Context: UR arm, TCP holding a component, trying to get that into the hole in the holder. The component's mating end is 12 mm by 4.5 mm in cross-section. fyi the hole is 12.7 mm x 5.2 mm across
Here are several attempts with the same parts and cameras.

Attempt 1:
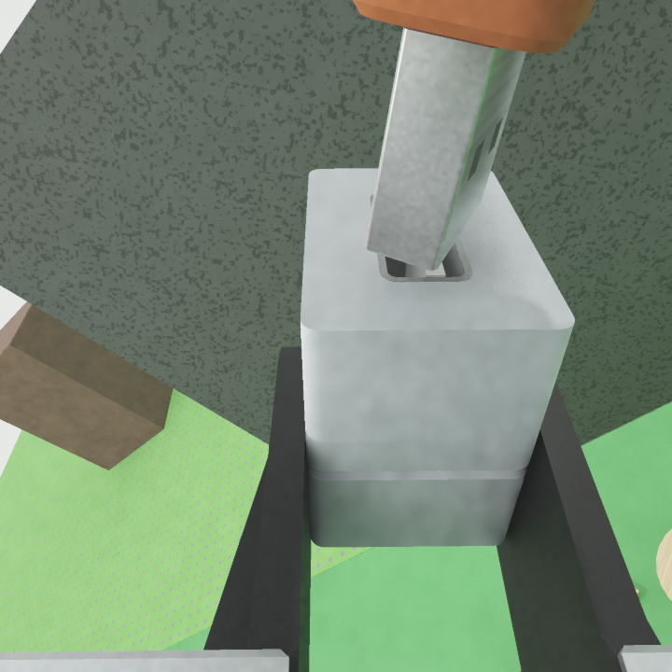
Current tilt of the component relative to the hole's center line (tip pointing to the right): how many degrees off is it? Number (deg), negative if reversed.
-7

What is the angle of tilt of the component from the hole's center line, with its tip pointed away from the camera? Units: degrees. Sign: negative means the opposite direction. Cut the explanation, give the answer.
-2

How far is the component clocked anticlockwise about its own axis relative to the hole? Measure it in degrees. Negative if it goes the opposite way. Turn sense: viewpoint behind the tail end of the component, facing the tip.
-25
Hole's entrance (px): x=415, y=231

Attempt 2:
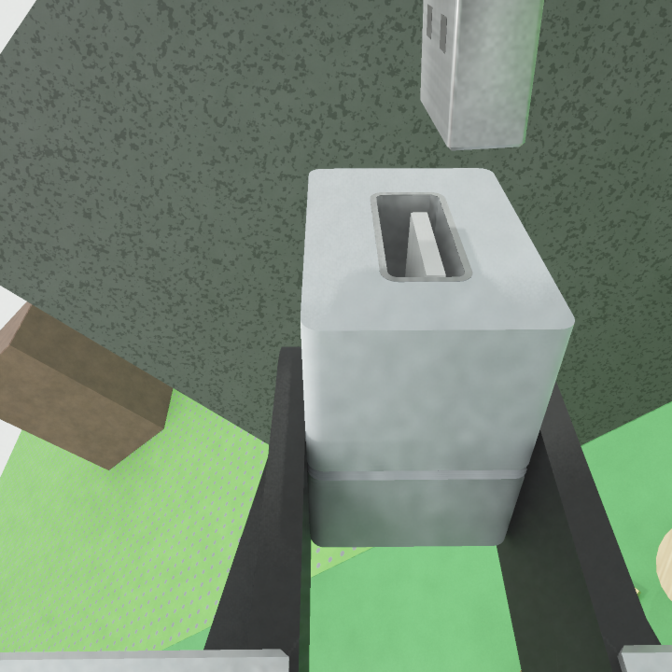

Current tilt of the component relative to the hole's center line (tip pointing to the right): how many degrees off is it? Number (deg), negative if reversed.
4

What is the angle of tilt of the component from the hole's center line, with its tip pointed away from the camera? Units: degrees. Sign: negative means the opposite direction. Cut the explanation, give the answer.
-3

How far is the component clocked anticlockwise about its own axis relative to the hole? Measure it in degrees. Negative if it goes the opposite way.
0
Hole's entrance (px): x=415, y=231

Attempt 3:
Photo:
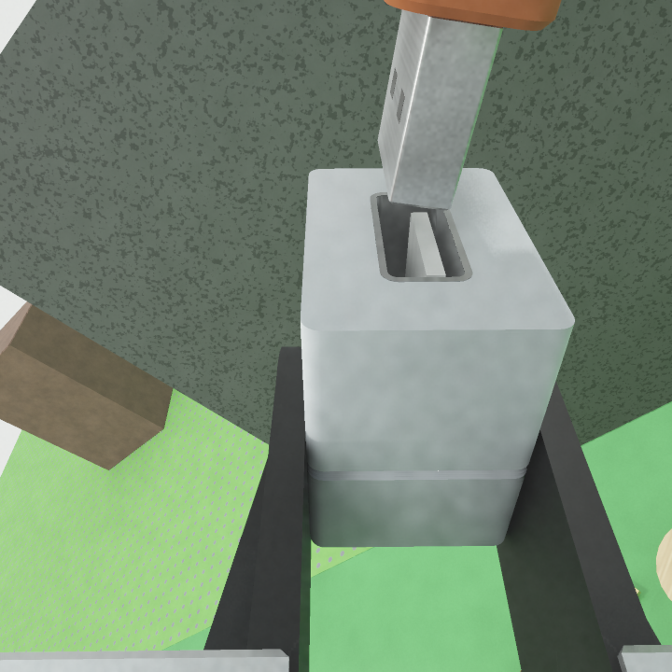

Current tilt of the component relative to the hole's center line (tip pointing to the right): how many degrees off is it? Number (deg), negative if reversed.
-8

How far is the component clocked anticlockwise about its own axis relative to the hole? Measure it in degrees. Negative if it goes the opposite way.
0
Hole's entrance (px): x=415, y=231

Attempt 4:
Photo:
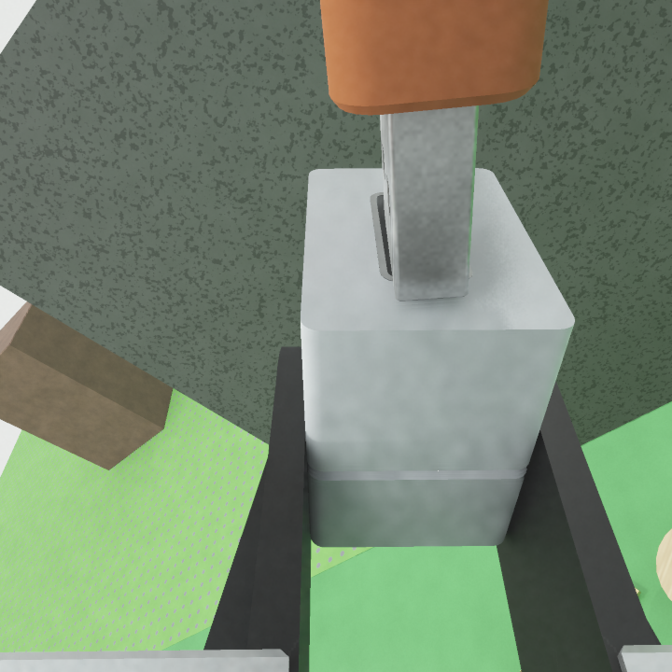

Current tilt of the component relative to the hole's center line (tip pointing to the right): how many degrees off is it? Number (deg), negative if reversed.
5

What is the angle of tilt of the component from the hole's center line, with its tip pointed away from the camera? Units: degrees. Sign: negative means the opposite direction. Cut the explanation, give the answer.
1

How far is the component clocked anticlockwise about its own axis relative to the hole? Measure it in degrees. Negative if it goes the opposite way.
-1
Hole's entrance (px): x=415, y=231

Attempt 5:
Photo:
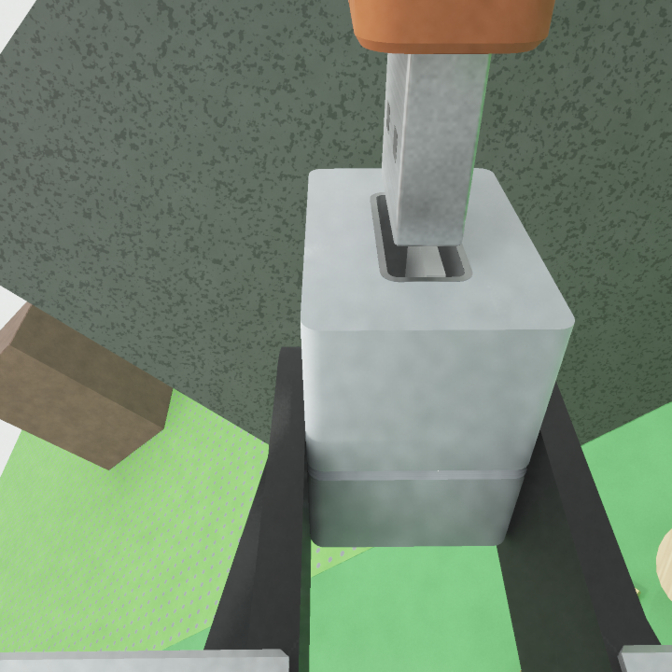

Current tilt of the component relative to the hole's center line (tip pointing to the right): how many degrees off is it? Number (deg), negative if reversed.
0

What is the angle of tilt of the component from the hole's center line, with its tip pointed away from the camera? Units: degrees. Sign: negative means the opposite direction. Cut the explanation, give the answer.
0

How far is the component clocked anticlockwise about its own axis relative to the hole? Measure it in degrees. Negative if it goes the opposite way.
0
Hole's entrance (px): x=415, y=231

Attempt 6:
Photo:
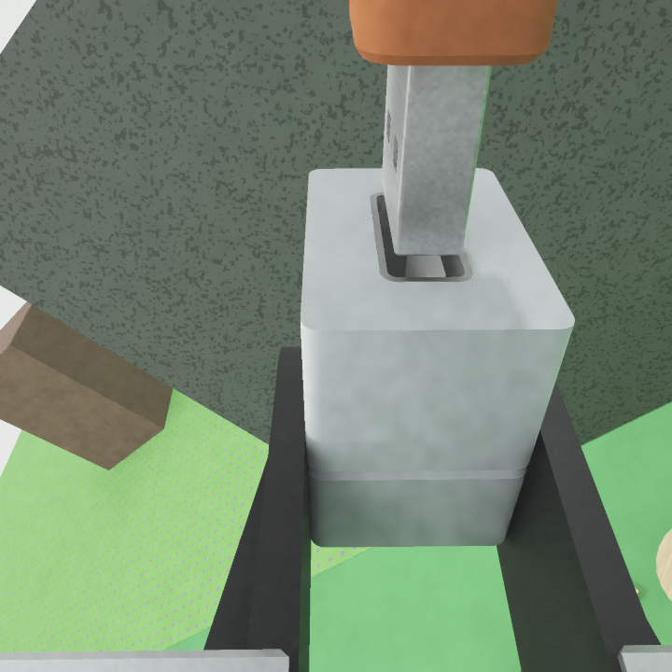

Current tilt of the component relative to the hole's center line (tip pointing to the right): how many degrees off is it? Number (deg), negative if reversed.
0

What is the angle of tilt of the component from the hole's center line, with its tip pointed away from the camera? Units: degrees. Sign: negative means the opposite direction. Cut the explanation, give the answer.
0

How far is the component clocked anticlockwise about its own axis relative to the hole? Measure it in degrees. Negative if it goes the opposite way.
0
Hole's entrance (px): x=415, y=231

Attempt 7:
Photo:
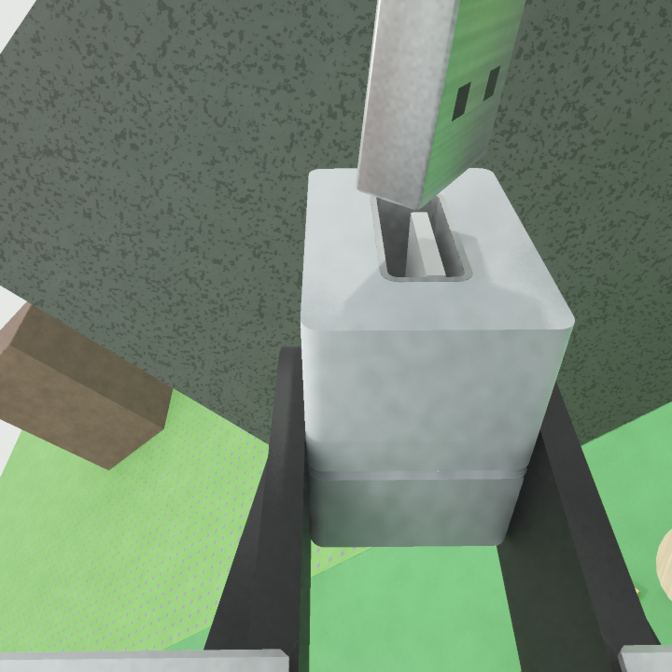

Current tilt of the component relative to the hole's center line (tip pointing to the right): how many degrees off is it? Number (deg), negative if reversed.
-5

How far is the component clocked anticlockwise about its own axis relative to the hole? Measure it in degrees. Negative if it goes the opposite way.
-32
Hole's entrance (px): x=415, y=231

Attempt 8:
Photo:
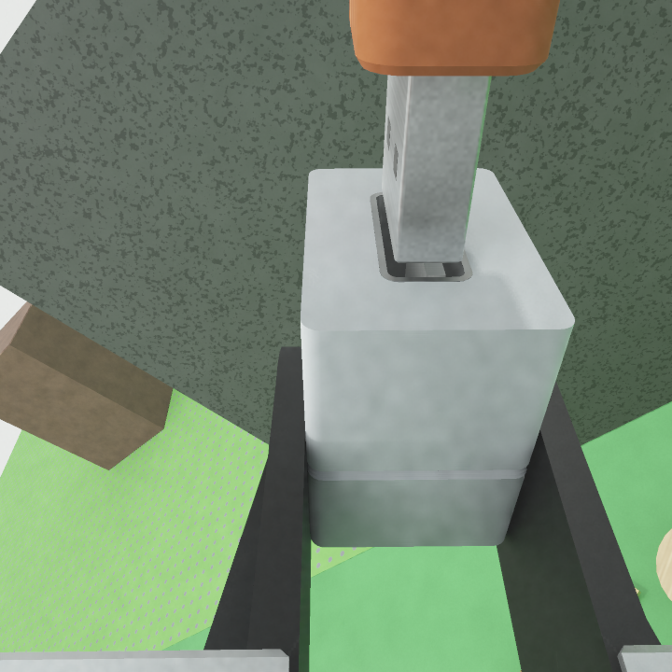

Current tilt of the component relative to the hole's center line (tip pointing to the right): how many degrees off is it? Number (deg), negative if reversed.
0

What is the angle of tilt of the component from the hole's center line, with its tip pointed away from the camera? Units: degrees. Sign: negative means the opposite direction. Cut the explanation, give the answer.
0

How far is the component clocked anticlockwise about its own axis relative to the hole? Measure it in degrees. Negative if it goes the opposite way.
0
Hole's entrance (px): x=415, y=231
